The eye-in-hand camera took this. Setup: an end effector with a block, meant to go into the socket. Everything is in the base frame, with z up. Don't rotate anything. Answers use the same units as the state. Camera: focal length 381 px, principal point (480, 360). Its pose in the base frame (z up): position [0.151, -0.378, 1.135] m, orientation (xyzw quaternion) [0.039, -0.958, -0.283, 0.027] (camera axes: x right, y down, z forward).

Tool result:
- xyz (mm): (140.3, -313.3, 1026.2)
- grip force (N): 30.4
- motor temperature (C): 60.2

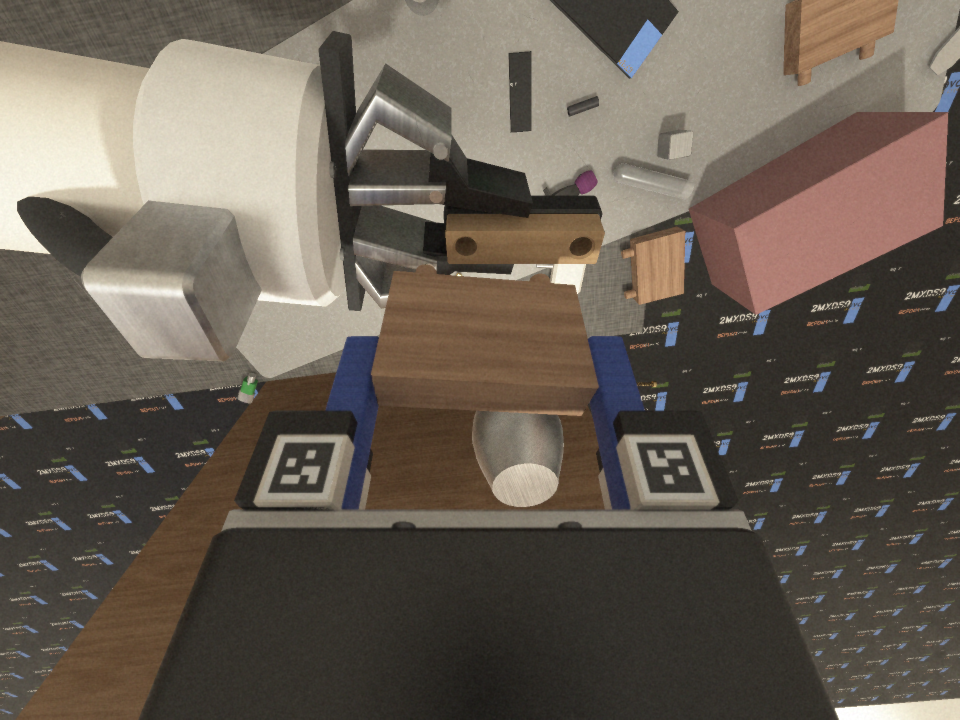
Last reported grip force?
30.4 N
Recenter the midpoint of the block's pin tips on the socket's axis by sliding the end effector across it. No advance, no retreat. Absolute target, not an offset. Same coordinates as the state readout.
(125.7, -322.5, 1029.3)
